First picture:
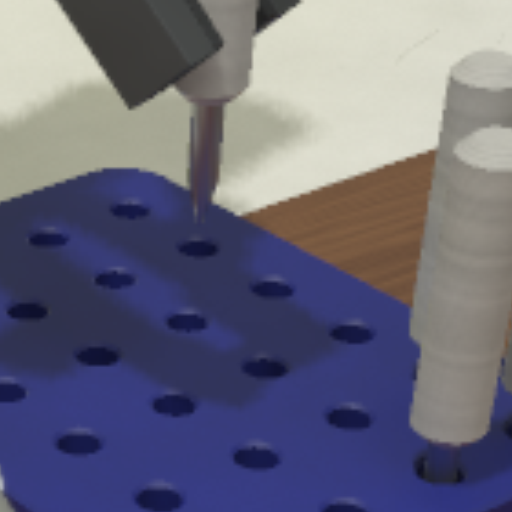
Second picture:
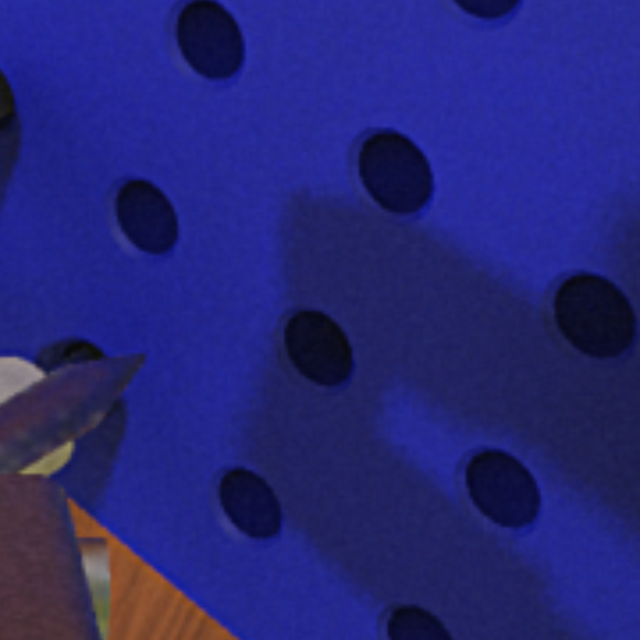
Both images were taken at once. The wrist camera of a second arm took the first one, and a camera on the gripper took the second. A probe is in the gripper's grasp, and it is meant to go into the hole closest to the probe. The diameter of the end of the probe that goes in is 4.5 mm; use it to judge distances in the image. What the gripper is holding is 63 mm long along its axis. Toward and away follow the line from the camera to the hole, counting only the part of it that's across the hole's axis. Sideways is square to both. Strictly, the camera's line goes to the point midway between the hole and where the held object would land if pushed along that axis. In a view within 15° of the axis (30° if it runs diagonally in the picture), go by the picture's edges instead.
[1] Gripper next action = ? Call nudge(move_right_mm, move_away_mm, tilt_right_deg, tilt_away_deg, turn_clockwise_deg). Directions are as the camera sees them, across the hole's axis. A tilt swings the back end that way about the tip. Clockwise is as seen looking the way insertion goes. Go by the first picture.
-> nudge(-1.5, -2.2, 0, 0, 0)
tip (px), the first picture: (199, 224)
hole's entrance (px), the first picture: (174, 402)
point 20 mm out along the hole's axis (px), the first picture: (183, 282)
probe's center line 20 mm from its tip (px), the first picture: (209, 89)
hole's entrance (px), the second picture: (389, 176)
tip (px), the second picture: (142, 357)
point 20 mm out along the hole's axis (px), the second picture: (221, 278)
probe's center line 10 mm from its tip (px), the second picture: (45, 416)
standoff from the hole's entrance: 28.1 mm
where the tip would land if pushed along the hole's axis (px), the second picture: (384, 208)
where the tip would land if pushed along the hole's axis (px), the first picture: (185, 395)
